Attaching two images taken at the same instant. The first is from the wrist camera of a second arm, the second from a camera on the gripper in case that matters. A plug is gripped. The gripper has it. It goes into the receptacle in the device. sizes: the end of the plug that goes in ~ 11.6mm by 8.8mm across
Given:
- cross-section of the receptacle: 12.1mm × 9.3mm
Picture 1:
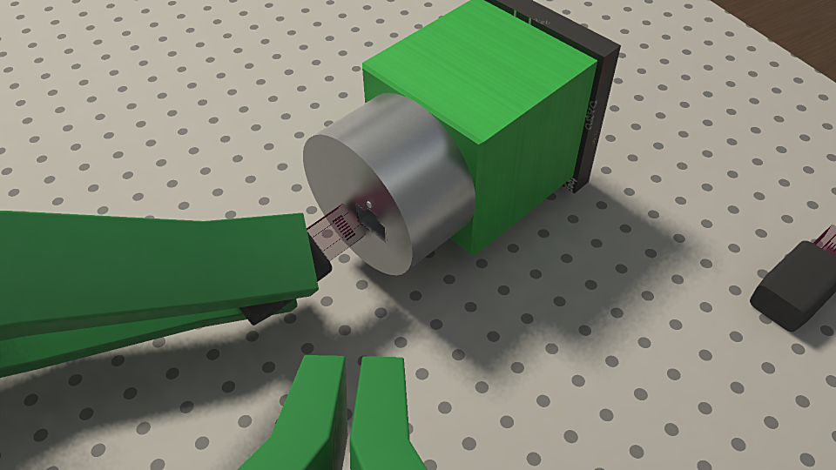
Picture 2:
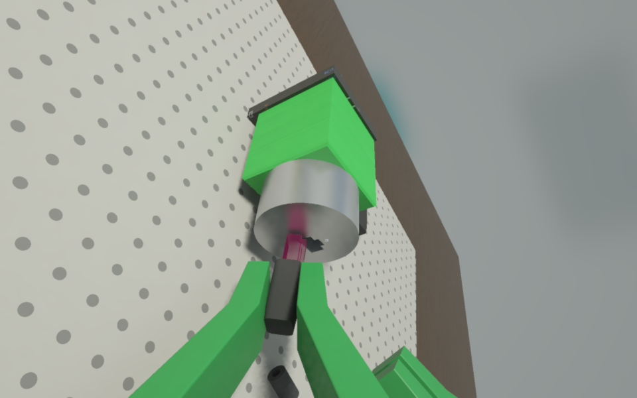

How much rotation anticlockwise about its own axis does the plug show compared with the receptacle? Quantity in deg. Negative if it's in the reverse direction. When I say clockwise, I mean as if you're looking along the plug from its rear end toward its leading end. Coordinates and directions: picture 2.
-32

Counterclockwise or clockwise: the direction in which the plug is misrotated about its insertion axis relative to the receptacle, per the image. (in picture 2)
clockwise

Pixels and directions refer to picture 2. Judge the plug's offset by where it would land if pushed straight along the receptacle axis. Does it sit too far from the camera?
No.

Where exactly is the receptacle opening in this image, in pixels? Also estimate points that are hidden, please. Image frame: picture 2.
(311, 244)

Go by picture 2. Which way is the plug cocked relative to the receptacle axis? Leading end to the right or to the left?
right

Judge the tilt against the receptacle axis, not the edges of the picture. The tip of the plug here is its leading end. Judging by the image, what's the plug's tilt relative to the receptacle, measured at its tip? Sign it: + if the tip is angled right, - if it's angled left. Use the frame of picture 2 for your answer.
3°

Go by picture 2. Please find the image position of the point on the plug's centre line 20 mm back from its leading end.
(287, 278)

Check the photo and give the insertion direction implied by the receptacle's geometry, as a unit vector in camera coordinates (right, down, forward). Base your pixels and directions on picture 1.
[0.71, -0.54, 0.45]

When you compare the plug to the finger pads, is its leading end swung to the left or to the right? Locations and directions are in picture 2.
right

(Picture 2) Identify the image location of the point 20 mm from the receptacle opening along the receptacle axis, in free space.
(307, 282)

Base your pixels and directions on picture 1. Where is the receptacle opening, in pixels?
(371, 224)

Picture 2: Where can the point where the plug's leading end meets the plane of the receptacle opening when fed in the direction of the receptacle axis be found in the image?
(295, 238)

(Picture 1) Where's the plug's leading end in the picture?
(352, 221)

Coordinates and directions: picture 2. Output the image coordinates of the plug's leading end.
(295, 240)

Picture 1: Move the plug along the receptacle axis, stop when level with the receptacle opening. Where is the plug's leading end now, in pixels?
(355, 219)

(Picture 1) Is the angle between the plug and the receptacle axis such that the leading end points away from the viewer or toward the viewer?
toward

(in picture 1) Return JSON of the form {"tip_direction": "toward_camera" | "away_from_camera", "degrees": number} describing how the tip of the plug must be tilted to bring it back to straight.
{"tip_direction": "away_from_camera", "degrees": 3}
